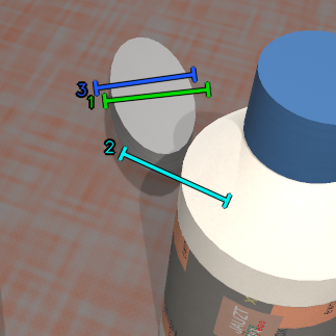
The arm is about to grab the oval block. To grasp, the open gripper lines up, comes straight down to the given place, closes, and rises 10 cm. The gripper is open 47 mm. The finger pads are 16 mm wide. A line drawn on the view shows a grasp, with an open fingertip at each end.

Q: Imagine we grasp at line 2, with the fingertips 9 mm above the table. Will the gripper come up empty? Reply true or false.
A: true
